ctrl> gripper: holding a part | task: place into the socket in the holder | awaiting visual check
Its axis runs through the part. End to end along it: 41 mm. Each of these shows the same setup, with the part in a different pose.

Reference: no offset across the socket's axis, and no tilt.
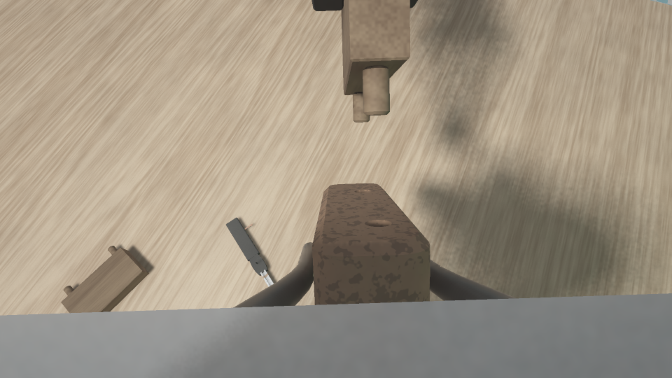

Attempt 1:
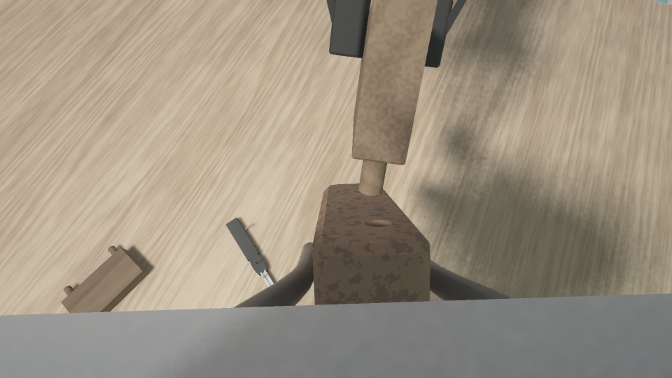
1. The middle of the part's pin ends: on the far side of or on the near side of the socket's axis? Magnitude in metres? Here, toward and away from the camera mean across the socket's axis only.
far side, 0.0054 m
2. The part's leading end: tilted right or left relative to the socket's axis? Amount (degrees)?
left, 10°
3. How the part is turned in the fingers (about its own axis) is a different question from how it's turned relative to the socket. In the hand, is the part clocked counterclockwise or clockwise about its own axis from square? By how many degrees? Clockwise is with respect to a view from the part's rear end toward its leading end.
counterclockwise, 10°
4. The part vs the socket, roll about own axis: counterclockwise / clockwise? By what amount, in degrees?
clockwise, 3°
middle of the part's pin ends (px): (367, 167)
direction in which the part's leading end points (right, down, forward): [-0.12, 0.93, 0.34]

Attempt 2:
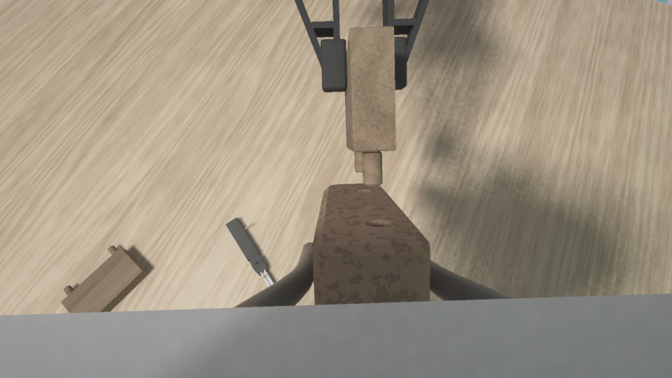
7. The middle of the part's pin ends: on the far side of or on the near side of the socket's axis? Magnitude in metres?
far side, 0.0229 m
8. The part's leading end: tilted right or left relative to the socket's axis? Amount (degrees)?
0°
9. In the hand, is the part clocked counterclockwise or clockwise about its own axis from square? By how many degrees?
0°
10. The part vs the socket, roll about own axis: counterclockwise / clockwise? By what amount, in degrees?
0°
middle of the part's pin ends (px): (366, 177)
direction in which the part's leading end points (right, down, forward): [0.04, 0.99, 0.12]

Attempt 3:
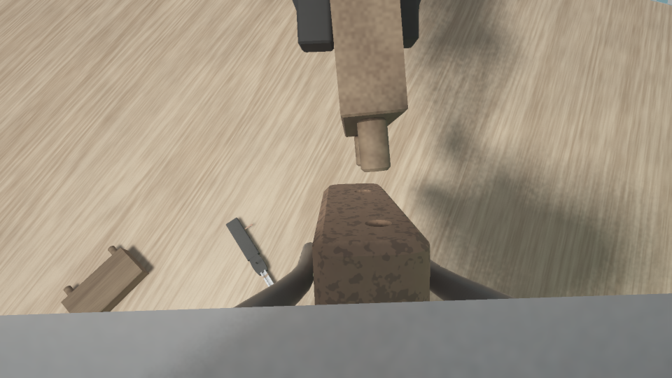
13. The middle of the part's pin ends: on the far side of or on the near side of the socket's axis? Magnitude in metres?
near side, 0.0102 m
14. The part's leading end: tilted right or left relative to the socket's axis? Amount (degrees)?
right, 4°
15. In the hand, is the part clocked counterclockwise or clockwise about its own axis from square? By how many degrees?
0°
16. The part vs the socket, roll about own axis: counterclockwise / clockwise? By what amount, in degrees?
clockwise, 2°
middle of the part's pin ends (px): (369, 167)
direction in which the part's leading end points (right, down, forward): [0.09, 0.99, 0.08]
